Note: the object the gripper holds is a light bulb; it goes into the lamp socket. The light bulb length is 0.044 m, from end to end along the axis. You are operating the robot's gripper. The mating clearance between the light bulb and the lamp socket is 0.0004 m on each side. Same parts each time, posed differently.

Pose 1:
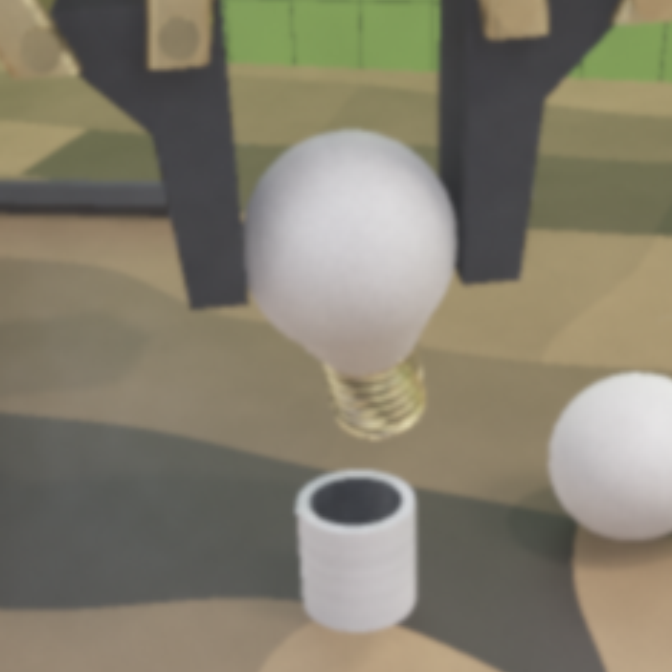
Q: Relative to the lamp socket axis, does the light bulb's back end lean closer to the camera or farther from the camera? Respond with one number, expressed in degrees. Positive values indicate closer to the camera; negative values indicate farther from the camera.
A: 19.8

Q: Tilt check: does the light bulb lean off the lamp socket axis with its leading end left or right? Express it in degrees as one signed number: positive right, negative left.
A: 7.0
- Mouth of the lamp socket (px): (355, 500)
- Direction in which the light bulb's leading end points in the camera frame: [0.20, 0.54, 0.82]

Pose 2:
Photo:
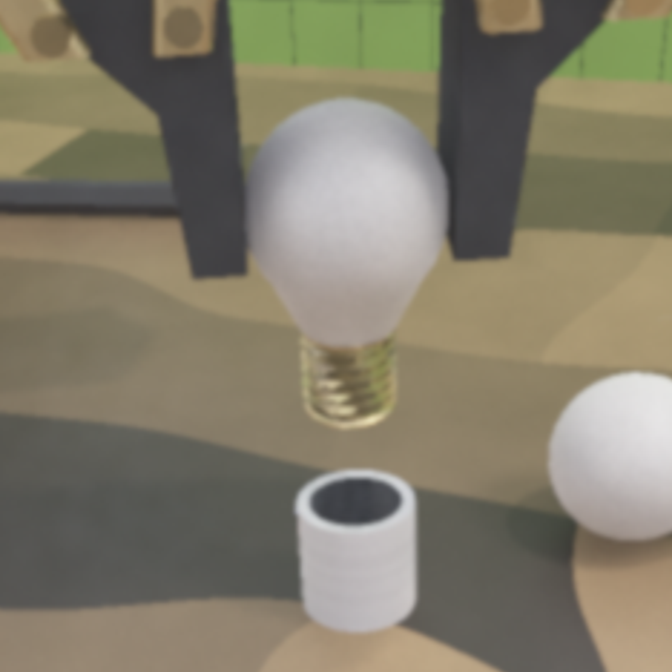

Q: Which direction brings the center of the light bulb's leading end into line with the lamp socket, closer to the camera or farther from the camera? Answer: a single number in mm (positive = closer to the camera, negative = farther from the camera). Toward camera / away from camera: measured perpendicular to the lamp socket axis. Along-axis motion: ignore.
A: 2

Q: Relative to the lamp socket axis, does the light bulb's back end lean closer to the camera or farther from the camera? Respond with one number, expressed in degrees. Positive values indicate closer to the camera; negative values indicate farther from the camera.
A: 5.2

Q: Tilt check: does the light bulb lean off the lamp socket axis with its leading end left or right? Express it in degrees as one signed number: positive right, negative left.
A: -0.6
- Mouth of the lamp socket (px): (355, 500)
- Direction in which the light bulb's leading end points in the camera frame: [0.06, 0.74, 0.67]
